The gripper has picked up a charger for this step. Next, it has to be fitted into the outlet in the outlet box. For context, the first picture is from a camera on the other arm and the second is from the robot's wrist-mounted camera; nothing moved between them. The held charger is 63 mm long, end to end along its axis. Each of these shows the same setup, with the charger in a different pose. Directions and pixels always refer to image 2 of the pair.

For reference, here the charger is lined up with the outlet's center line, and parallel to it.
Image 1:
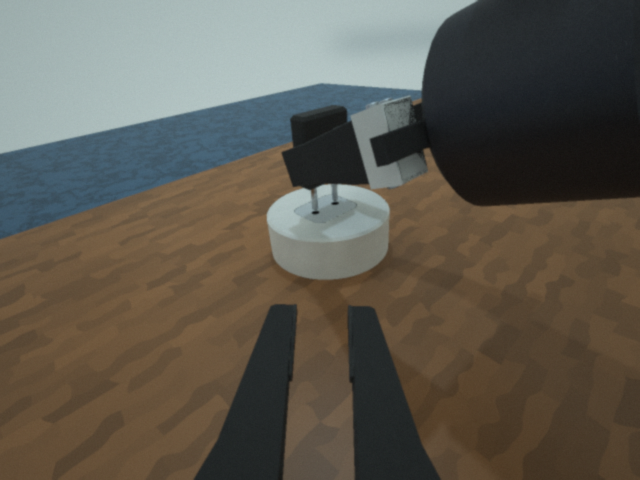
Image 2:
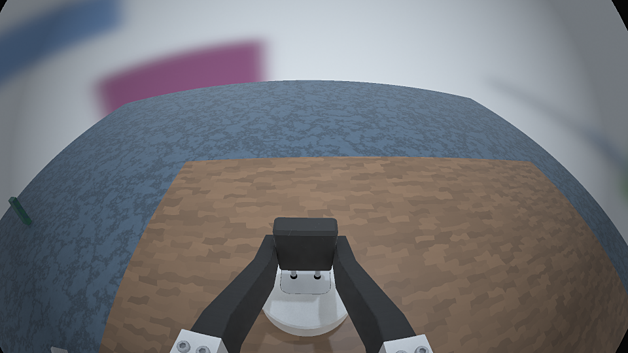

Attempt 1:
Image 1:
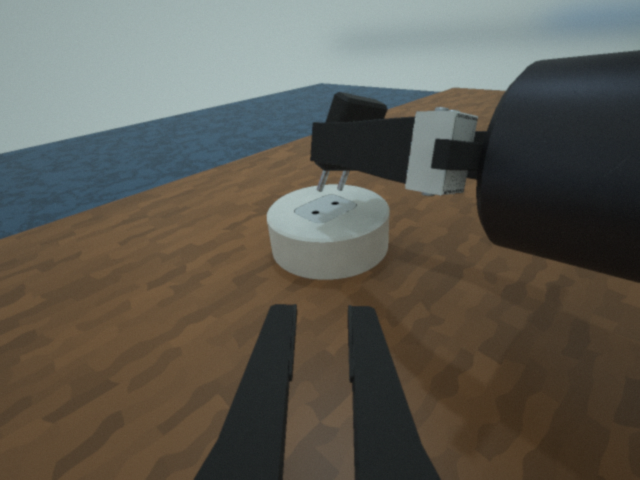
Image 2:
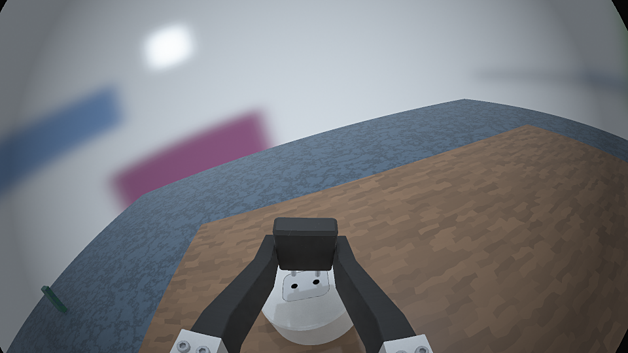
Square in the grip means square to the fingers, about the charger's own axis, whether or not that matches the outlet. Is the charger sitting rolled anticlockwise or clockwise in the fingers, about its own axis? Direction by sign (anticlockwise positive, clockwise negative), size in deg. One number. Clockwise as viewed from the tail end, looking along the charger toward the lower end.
0
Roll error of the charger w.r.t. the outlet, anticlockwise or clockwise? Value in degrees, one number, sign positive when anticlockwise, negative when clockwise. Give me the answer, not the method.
-4
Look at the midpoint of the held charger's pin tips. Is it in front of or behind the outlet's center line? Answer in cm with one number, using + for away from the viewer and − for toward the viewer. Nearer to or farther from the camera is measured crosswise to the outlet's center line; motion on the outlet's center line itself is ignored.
-0.2
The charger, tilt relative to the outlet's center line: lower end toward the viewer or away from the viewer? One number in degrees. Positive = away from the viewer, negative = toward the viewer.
19
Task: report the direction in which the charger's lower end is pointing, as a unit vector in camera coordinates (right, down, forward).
[-0.01, 0.79, 0.61]
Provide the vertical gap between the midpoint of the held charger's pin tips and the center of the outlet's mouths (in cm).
1.2 cm
